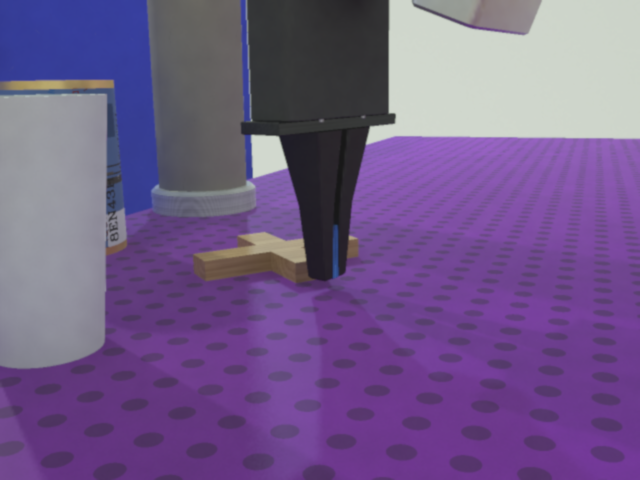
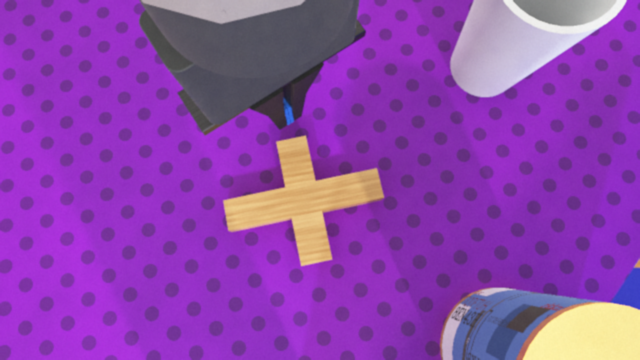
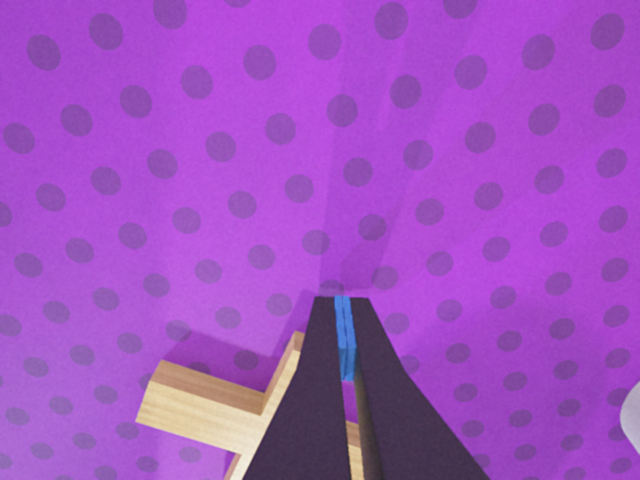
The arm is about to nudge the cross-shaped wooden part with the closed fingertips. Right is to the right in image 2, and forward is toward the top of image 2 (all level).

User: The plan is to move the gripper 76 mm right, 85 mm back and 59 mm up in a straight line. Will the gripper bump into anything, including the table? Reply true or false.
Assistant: false
